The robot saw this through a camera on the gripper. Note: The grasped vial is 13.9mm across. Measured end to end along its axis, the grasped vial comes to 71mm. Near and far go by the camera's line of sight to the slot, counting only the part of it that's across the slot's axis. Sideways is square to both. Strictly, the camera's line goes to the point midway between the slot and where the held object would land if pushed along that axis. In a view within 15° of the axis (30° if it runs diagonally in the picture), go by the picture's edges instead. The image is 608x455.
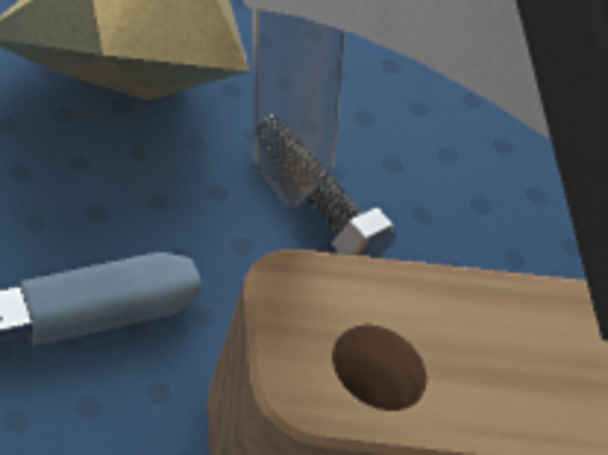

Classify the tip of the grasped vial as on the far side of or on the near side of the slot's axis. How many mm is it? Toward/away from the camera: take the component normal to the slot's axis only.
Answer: 22 mm to the far side

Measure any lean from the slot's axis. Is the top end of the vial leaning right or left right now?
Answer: Left
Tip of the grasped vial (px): (292, 199)
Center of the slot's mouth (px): (379, 366)
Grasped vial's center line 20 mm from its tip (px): (295, 125)
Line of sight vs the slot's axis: 34°
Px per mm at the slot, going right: 6.7
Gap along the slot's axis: 3 mm
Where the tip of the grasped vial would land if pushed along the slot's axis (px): (288, 210)
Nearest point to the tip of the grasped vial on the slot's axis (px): (384, 356)
